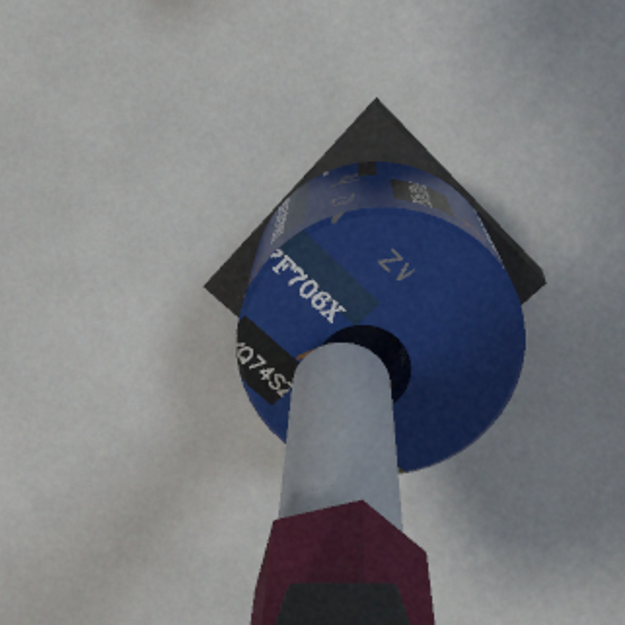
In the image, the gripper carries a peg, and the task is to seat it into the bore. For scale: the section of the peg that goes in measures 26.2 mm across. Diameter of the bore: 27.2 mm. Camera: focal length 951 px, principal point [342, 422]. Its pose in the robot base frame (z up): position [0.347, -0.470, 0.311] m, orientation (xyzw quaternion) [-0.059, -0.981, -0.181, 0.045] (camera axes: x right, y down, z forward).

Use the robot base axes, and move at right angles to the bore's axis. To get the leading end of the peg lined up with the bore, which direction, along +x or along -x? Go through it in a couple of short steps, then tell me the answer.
Move right ≈ 5.8 mm, along [-0.99, 0.08, 0.11]
Move to the far side ≈ -0.1 mm, along [0.06, 0.99, -0.11]
x: 5.8 × -0.99 + -0.1 × 0.06 = -5.7 mm
Final answer: -x
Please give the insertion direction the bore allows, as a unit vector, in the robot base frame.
[-0.12, -0.10, -0.99]
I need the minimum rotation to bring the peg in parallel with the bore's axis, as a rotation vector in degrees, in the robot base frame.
[3, 0, 0]
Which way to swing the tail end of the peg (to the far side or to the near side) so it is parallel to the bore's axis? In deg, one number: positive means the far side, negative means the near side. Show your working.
If it were straight, the peg would be seen about 25° from end-on
It's seen about 28° from end-on
Its tail end leans 28 - 25 = 3° to the far side, so its tip points to the near side
Final answer: -3
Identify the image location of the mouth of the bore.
[362, 370]
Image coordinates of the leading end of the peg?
[341, 387]
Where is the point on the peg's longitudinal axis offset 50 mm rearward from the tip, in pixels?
[340, 491]
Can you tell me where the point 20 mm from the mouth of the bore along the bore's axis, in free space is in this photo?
[363, 401]
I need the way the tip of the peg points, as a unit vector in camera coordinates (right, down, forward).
[0.00, -0.50, 0.87]
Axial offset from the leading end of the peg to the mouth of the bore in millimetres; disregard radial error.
10.3 mm
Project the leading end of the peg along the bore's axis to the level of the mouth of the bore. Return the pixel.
[341, 371]
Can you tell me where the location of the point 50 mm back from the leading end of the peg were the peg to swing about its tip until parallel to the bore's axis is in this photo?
[341, 482]
